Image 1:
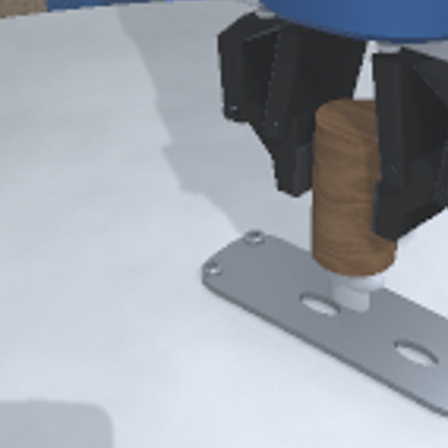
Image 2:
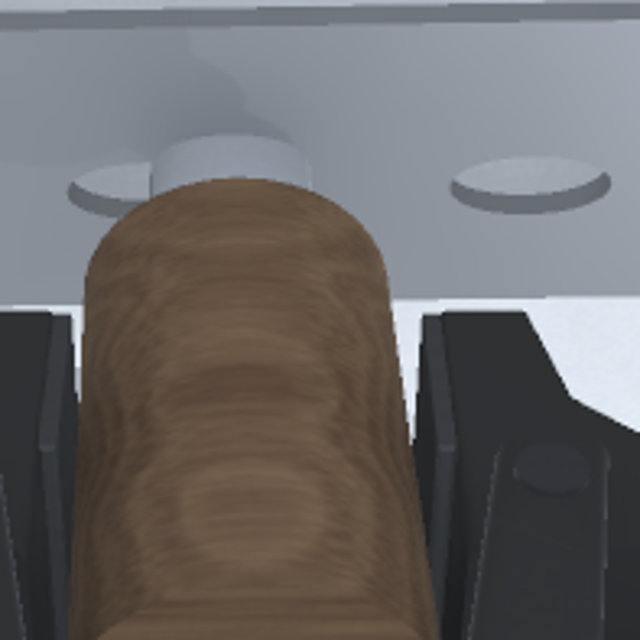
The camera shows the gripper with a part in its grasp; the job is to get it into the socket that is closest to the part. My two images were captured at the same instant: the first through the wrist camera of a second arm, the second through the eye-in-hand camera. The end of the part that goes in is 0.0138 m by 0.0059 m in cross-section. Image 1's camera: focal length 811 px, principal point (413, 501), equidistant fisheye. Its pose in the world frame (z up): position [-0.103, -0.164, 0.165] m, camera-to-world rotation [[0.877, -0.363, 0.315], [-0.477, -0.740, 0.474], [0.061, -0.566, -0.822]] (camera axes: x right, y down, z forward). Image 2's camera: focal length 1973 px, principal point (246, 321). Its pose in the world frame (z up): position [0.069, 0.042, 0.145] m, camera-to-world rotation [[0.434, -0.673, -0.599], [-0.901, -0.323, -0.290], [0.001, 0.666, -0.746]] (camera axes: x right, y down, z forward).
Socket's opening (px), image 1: (319, 302)
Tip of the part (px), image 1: (349, 301)
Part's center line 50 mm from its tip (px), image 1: (361, 154)
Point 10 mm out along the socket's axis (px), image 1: (319, 277)
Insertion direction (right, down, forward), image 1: [-0.06, 0.57, 0.82]
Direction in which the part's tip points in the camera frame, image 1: [-0.11, 0.57, 0.81]
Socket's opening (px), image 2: (147, 192)
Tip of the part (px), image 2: (229, 161)
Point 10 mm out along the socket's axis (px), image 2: (143, 264)
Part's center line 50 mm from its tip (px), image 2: (250, 584)
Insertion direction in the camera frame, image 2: [0.00, -0.67, 0.75]
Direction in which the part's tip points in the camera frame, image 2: [-0.03, -0.63, 0.77]
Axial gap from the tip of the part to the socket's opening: 1.6 mm
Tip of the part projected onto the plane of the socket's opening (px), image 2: (229, 150)
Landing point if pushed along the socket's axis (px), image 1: (349, 305)

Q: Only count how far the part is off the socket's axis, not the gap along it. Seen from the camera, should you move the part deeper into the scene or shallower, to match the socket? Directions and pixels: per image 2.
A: Deeper

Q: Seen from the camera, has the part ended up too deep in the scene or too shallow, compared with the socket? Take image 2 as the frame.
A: Too shallow

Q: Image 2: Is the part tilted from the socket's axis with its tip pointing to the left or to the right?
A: Left

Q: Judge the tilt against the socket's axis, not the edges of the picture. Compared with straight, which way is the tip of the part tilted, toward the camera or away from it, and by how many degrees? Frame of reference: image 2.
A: Away from the camera, 2.4°

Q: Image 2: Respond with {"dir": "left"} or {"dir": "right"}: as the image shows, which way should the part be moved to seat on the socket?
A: {"dir": "left"}

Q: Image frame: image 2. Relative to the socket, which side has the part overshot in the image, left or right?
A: Right
